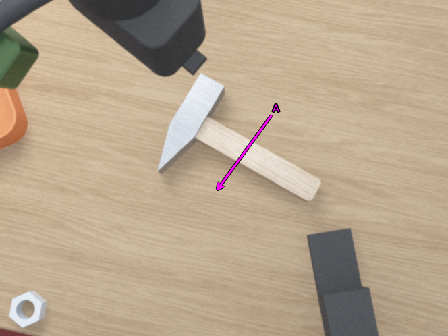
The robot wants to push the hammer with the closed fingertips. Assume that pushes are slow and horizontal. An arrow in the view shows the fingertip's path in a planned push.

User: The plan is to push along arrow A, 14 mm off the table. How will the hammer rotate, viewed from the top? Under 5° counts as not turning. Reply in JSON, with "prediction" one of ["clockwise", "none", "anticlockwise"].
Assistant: {"prediction": "clockwise"}
